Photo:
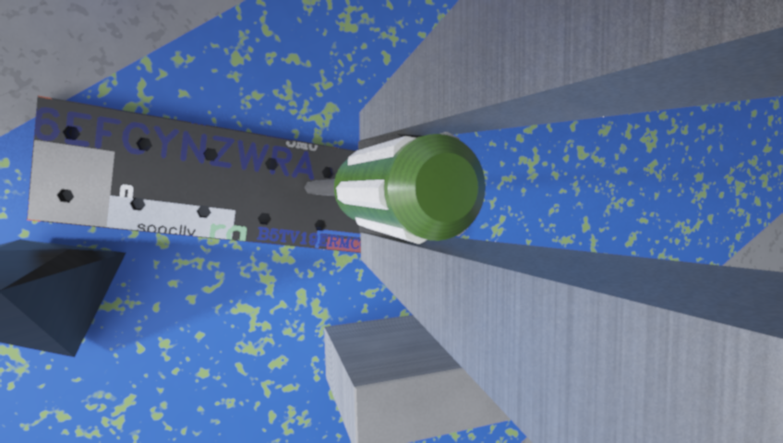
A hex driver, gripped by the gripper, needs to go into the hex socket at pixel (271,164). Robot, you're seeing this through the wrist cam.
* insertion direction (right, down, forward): [-0.31, -0.13, 0.94]
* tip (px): (310, 187)
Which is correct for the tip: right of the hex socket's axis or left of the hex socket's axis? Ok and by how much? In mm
right, 14.3 mm
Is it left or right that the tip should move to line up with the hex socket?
left
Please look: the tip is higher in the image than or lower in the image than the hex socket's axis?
lower
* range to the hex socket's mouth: 19.2 cm
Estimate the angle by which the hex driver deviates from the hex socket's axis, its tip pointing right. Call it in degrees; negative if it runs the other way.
-1
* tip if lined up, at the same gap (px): (272, 164)
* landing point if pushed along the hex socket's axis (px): (308, 186)
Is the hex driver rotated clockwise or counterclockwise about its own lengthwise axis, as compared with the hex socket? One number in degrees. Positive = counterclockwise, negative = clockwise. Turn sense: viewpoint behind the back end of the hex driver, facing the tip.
+8
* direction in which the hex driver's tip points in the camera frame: [-0.33, -0.07, 0.94]
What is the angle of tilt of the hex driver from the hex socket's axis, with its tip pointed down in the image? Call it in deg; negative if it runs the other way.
+4
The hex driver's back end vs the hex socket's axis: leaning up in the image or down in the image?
up
